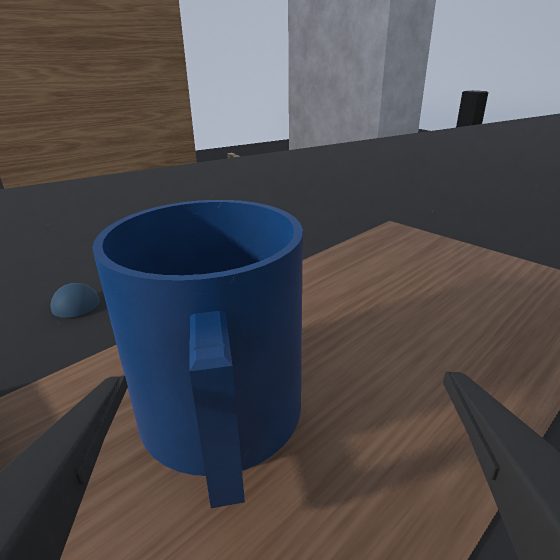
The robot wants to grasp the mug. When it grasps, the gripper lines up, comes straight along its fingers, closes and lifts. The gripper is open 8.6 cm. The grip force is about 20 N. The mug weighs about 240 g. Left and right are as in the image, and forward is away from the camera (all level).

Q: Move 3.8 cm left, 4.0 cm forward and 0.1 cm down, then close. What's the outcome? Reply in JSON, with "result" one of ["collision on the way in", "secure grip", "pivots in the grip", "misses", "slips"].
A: {"result": "secure grip"}

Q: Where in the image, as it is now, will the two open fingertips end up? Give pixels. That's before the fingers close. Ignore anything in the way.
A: [58, 307] and [298, 304]
